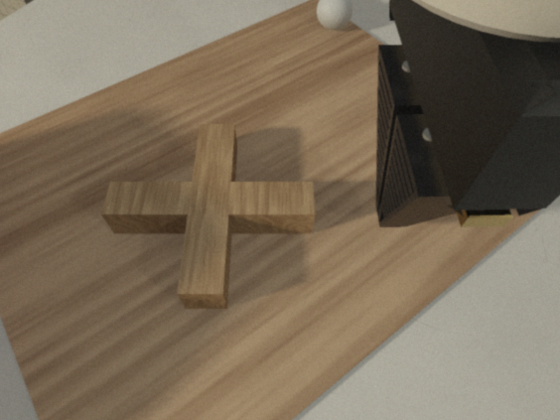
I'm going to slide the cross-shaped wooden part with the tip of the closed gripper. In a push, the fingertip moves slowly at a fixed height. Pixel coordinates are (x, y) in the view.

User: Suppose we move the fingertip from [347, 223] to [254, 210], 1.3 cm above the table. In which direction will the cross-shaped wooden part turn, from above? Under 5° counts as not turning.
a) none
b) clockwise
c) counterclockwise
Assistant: a
